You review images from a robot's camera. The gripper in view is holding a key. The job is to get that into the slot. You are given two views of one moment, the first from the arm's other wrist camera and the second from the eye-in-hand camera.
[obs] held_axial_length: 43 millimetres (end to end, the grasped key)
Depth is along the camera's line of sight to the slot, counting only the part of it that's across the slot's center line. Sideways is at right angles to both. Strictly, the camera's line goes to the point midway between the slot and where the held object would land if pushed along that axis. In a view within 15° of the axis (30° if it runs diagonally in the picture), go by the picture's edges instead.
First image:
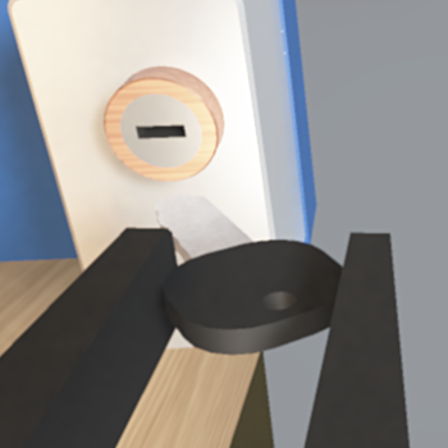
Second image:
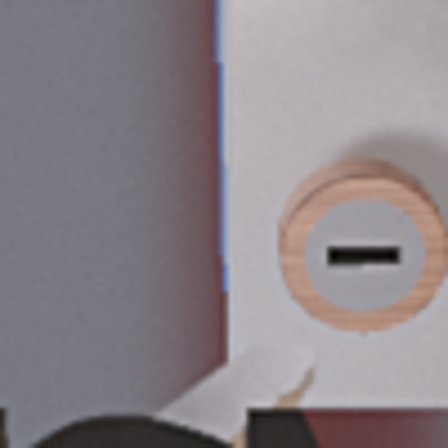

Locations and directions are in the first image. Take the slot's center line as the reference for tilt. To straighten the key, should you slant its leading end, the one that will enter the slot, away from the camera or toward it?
toward
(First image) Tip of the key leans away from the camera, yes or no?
Yes
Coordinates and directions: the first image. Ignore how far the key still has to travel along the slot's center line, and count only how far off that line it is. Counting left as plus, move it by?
7.1 mm
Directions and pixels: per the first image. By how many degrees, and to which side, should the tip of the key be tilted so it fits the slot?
24° to the right
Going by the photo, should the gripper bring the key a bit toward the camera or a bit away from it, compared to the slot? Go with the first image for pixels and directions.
A bit away from the camera, 5.3 mm.
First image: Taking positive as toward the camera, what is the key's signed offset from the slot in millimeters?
+5.3 mm
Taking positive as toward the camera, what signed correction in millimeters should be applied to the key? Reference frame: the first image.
-5.3 mm
